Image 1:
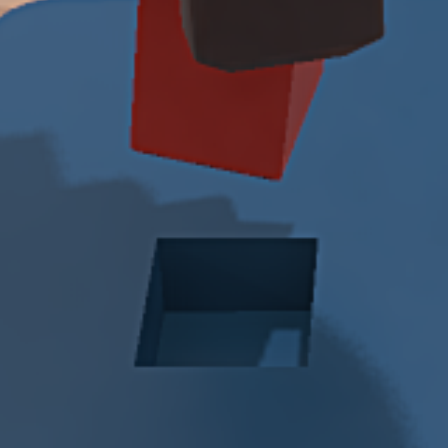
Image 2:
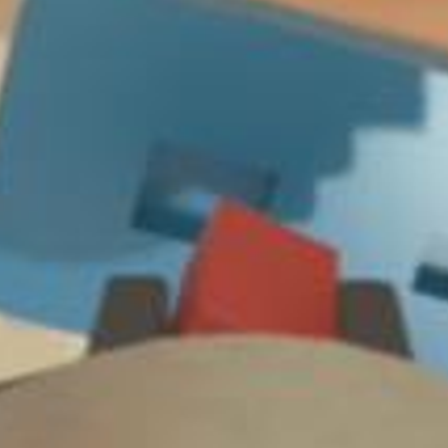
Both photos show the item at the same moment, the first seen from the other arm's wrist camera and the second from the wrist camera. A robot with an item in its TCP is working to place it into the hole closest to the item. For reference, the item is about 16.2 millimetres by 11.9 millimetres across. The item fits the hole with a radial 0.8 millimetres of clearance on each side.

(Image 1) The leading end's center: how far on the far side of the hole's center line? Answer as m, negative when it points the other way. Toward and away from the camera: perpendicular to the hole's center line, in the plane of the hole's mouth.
0.008

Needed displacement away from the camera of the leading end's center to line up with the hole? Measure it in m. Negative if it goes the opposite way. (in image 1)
-0.008

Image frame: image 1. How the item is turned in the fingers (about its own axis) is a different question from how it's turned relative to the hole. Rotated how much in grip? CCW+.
-24°

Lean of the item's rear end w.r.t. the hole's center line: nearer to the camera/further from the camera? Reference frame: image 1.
nearer

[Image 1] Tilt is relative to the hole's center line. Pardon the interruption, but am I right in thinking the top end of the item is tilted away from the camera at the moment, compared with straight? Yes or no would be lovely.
No

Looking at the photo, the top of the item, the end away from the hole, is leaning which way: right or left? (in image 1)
right

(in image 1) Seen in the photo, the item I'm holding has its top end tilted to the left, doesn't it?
No

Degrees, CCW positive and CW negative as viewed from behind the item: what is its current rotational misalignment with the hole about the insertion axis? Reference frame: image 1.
-9°

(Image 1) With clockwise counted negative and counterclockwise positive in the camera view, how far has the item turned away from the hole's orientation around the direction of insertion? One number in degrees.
-9°
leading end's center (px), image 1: x=228, y=115
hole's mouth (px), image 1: x=229, y=300
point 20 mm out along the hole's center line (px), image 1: x=211, y=78
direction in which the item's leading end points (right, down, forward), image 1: [-0.12, 0.72, 0.69]
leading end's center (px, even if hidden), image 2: x=260, y=256
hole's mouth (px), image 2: x=203, y=200
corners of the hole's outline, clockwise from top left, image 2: x=154, y=138, x=278, y=173, x=251, y=261, x=128, y=227
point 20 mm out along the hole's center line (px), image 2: x=194, y=268
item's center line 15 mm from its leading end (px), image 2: x=250, y=332
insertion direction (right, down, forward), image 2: [0.01, -0.20, 0.98]
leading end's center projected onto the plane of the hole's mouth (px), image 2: x=260, y=217
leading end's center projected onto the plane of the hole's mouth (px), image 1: x=238, y=242
